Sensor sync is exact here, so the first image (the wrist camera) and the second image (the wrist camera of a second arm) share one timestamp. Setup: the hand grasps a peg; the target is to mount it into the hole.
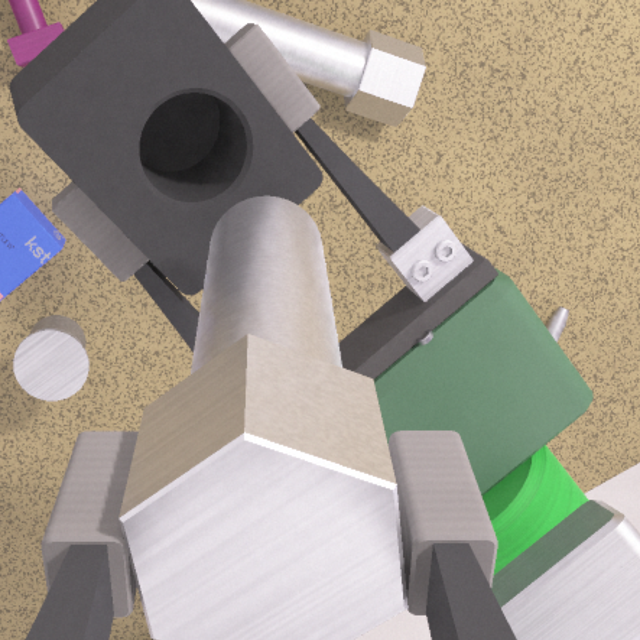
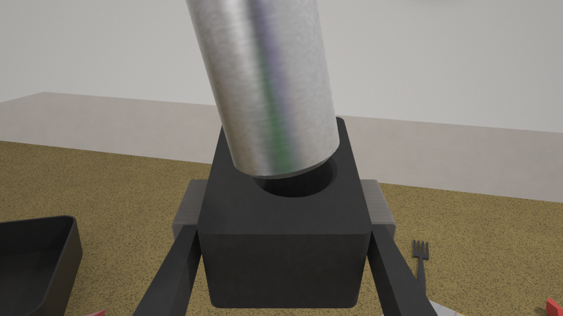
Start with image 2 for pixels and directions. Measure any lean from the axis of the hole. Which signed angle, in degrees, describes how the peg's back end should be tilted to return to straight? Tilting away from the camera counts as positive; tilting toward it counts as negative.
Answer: -11°

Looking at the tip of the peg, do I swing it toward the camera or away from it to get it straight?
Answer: Away

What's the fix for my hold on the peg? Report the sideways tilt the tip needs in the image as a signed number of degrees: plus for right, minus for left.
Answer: -12°

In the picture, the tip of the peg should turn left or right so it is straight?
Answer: left

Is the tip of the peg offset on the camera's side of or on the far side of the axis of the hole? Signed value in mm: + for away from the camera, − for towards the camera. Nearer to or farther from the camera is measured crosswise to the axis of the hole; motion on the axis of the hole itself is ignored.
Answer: -21

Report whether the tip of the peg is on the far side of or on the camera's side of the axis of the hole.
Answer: camera's side
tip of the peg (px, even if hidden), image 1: [266, 247]
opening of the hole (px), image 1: [195, 150]
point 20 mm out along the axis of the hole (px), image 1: [215, 174]
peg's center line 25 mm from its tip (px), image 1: [266, 290]
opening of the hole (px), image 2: [292, 167]
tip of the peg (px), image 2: [287, 156]
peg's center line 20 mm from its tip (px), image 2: [268, 73]
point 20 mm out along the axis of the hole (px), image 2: [293, 110]
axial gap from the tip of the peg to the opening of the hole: 19 mm
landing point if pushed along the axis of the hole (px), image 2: [286, 215]
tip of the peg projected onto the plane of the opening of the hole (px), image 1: [243, 220]

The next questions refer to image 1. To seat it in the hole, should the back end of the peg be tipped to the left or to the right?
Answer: right

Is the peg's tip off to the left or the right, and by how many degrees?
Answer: The right, 16°
